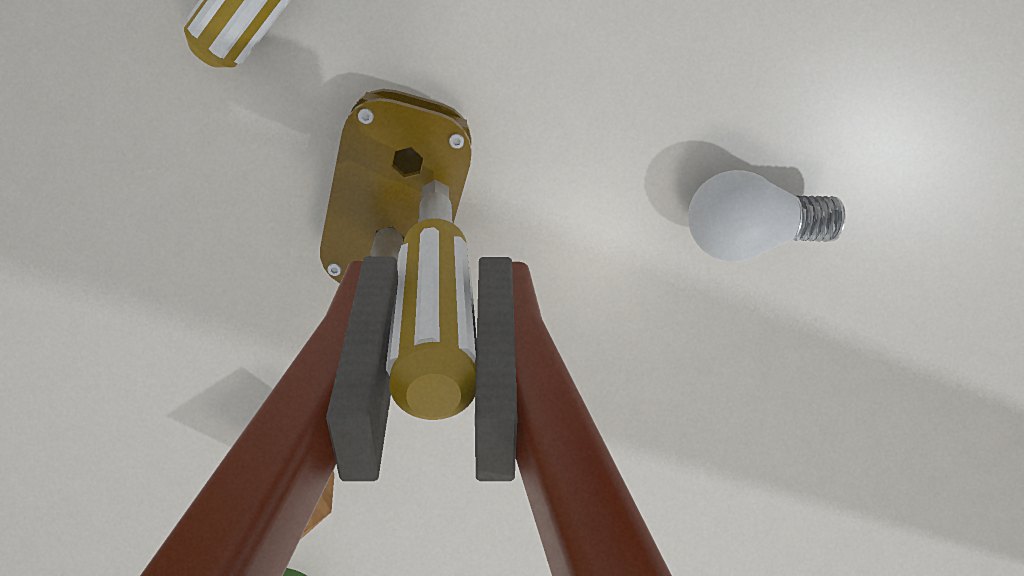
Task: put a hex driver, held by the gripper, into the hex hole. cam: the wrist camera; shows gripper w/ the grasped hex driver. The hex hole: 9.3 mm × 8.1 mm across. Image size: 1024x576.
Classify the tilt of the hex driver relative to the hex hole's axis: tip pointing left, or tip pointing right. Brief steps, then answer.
Tip at (435, 193)
50 mm back along its center line: (434, 277)
If it were straight, that would be at (425, 279)
The difference has a component of 8.6 px right
At about 4.58 px/mm, that's 8.6 / 4.58 = 1.9 mm
Its back end leans asin(1.9 / 50) = 2° that way, so its tip points left
So: Left

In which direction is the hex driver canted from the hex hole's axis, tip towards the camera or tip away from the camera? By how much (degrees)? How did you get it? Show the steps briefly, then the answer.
If it were straight, the hex driver would be seen about 22° from end-on
It's seen about 21° from end-on
Its back end leans 22 - 21 = 1° towards the camera, so its tip points away from the camera
So: Away, 1°

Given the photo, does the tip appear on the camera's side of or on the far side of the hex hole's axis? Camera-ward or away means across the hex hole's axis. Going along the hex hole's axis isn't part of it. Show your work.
Tip at (435, 193), hex hole at (407, 162)
Gap along the axis ≈ 6.3 mm
Pushed straight in, it lands at (436, 185)
Its miss has a component of 16.6 px away from the camera
Scale that way ≈ 3.31 px/mm
Offset = 16.6 / 3.31 = 5.0 mm
So: Far side

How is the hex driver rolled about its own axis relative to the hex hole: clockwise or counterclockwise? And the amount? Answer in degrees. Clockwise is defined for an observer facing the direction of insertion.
Counterclockwise, 16°

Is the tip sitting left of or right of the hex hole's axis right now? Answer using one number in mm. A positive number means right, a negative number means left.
+9.2

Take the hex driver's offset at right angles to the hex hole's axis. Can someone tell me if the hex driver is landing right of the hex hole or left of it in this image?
It's landing right of it.
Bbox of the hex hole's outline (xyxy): [392, 148, 422, 177]
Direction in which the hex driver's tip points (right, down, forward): [-0.08, -0.49, 0.87]
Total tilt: 2°
